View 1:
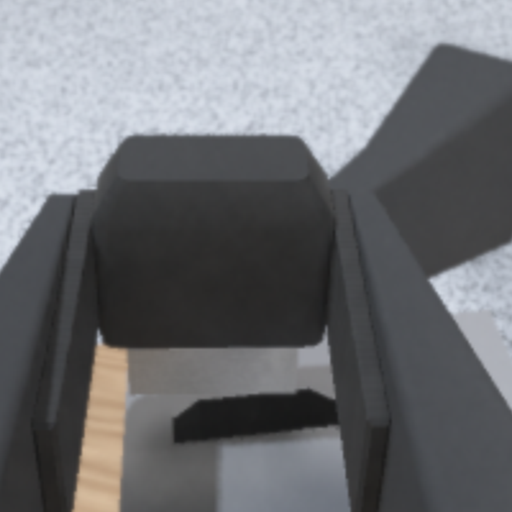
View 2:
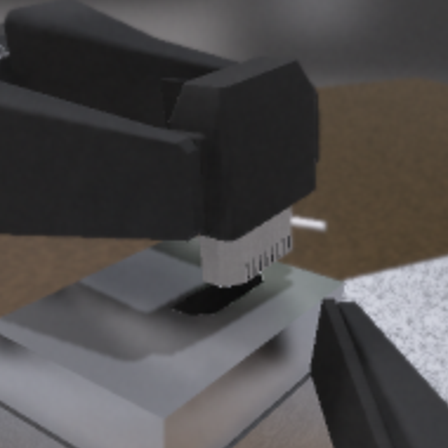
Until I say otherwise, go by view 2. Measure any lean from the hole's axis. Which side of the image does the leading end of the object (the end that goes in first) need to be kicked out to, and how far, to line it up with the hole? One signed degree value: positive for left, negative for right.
6°

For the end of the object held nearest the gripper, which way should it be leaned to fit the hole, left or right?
right

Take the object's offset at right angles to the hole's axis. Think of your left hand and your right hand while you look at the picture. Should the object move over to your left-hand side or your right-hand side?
It should move over to the left-hand side.

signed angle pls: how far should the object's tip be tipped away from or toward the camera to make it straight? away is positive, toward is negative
-2°

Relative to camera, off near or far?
Far

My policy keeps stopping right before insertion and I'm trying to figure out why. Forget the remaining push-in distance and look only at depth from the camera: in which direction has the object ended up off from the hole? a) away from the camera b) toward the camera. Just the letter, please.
a

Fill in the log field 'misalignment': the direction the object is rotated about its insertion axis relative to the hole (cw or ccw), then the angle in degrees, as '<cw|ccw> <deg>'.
cw 2

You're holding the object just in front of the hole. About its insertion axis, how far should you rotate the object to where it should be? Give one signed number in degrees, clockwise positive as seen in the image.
-2°

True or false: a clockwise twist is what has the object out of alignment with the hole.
True
